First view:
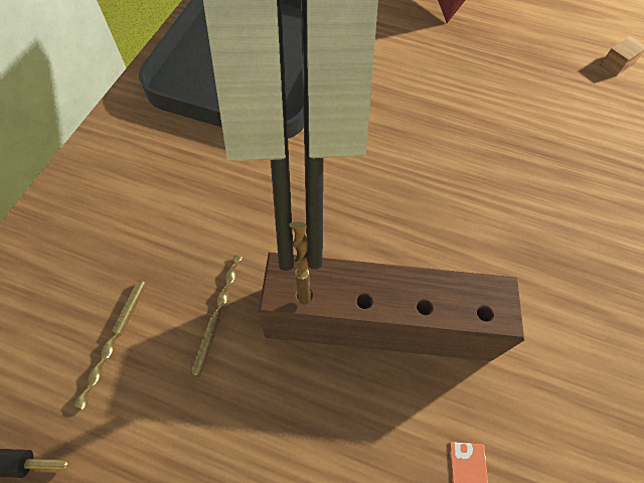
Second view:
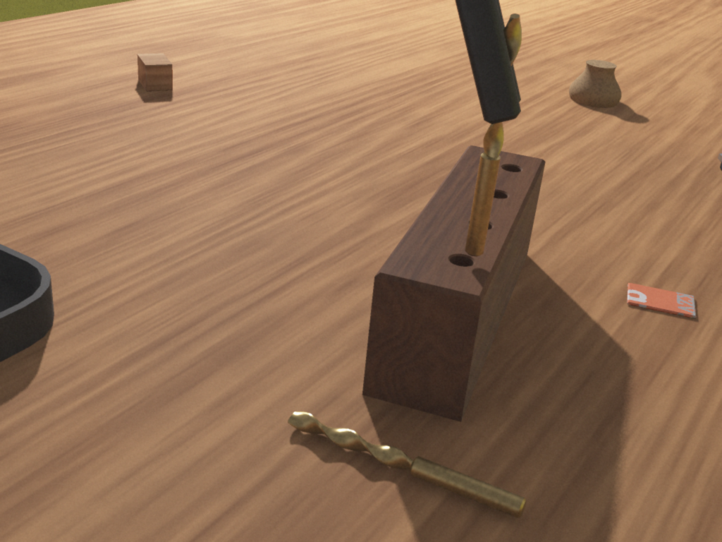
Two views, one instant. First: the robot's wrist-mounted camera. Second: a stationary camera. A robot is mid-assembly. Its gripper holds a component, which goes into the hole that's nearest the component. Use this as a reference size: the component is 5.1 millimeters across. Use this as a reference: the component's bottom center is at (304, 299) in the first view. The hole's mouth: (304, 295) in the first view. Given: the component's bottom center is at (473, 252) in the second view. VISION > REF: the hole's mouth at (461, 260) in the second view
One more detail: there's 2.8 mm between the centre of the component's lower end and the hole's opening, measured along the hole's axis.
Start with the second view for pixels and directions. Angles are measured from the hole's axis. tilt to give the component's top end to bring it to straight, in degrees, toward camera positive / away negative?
-2°
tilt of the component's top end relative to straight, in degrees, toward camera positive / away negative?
+2°
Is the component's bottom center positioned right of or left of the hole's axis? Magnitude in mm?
right, 3.0 mm
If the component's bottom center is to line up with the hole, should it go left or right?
left
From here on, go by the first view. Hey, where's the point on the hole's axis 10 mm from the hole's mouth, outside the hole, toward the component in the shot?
(304, 286)
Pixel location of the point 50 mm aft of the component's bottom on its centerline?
(299, 246)
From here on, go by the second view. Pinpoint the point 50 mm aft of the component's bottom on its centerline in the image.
(504, 75)
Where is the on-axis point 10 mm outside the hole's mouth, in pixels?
(466, 227)
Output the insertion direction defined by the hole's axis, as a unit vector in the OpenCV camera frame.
[-0.08, 0.88, 0.47]
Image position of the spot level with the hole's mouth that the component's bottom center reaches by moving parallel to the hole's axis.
(472, 261)
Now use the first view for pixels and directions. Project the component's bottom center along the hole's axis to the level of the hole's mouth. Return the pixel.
(304, 301)
